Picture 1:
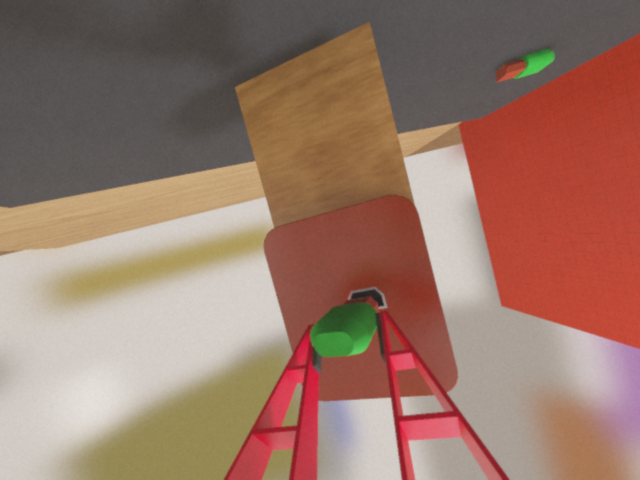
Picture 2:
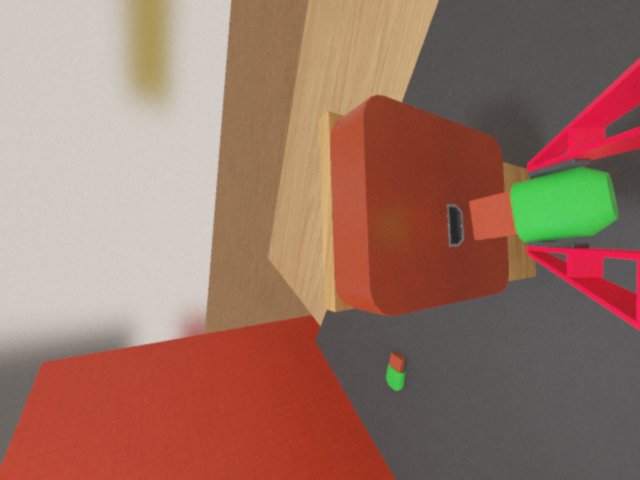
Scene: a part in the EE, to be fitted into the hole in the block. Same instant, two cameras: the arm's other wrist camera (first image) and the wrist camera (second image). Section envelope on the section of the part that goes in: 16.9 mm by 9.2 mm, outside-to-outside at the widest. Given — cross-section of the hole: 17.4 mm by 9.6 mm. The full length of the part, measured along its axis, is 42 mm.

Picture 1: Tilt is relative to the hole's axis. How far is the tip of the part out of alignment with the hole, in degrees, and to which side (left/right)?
6 degrees, right

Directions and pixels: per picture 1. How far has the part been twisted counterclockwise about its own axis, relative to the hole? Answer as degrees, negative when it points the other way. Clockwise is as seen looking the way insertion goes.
0
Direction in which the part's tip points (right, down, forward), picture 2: [-0.57, 0.14, 0.81]

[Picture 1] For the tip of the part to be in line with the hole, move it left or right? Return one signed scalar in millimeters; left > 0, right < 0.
-0.9
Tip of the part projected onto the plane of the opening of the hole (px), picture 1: x=363, y=300
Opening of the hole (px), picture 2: x=455, y=225
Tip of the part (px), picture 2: x=476, y=220
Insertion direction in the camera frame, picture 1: [0.28, -0.13, 0.95]
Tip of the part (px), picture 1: x=361, y=306
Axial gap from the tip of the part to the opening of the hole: 9.7 mm
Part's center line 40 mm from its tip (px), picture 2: x=604, y=197
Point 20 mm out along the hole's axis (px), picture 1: x=360, y=314
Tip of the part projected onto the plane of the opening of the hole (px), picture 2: x=455, y=223
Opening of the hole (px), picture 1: x=365, y=299
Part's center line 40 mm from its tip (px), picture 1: x=334, y=342
